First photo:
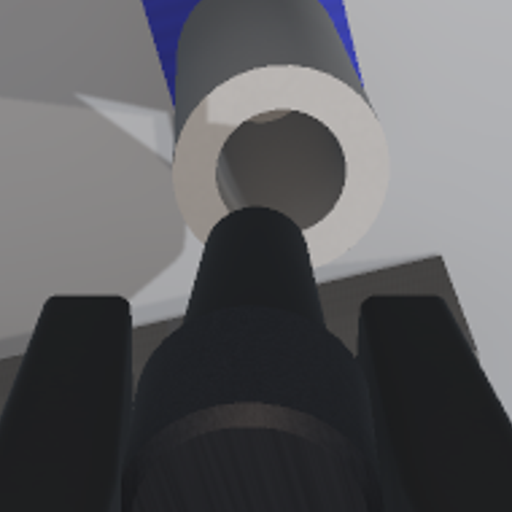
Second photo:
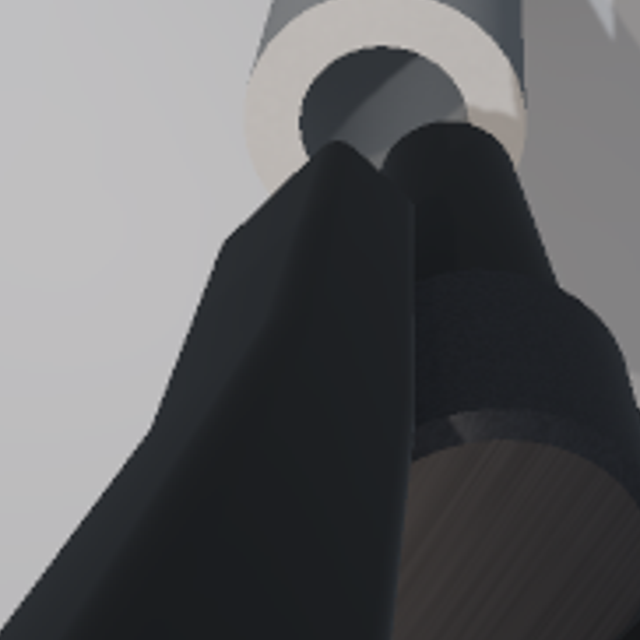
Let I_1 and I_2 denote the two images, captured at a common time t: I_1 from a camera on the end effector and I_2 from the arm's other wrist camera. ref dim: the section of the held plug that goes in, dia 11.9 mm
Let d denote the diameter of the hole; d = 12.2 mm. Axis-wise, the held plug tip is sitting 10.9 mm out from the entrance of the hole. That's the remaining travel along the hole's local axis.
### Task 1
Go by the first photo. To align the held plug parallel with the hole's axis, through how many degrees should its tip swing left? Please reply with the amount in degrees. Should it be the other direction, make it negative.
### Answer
+3.6
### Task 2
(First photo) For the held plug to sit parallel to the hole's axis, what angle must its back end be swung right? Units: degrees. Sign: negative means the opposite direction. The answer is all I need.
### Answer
+3.6
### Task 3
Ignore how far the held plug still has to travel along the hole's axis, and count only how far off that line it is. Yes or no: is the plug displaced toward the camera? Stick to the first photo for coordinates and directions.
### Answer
No
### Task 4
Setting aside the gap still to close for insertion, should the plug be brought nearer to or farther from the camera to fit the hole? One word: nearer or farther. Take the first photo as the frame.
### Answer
nearer
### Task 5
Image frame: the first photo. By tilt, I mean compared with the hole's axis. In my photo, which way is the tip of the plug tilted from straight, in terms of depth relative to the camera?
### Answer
Toward the camera
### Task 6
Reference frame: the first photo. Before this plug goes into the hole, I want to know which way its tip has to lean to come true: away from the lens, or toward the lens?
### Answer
Away from the lens
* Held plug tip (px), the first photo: [255, 254]
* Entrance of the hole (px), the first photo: [281, 173]
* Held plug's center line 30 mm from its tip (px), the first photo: [251, 433]
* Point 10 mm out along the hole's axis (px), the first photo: [287, 208]
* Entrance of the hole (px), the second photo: [384, 126]
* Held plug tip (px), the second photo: [446, 184]
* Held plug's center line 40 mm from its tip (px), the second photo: [494, 555]
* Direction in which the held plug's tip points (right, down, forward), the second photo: [-0.03, -0.54, 0.84]
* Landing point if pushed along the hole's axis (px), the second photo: [450, 116]
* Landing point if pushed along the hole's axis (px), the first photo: [250, 213]
